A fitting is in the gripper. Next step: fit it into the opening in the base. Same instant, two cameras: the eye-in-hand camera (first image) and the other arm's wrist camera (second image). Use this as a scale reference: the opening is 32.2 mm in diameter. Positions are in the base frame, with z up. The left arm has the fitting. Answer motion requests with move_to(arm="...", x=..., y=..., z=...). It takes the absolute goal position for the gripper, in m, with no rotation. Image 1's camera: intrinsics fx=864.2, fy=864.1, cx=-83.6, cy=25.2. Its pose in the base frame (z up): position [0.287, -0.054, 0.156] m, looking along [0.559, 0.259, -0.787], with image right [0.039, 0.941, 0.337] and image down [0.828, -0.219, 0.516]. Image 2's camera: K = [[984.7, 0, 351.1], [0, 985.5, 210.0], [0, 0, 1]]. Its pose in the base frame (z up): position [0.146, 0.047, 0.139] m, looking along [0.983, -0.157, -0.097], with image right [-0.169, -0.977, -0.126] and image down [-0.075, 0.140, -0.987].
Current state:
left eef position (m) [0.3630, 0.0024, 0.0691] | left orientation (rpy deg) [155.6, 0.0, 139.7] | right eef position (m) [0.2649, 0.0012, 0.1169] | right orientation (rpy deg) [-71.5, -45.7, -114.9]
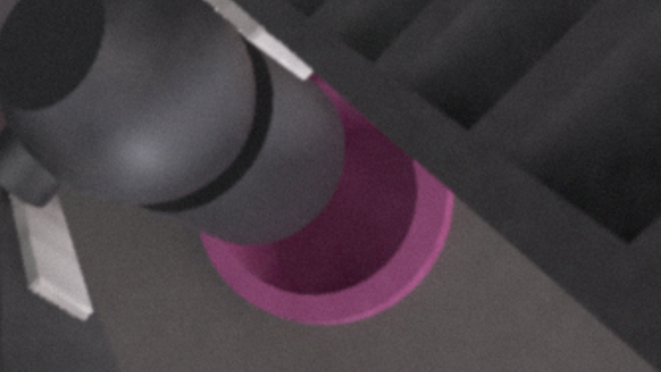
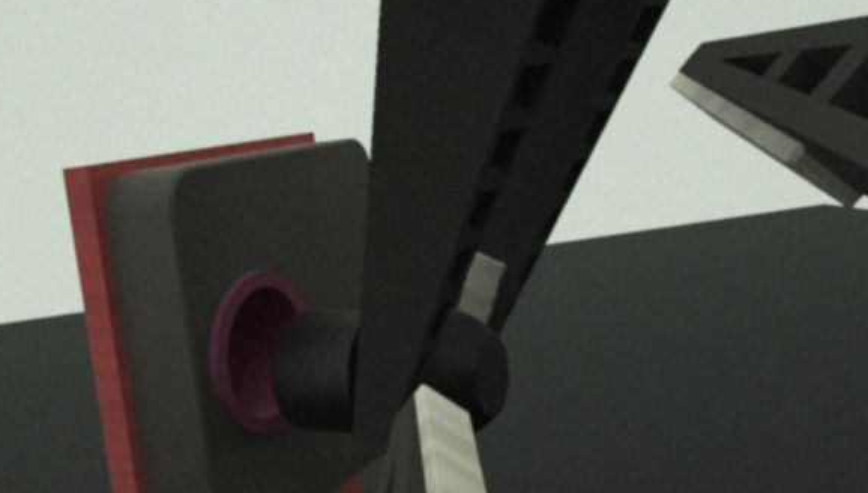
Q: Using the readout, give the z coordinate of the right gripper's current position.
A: 0.1169 m
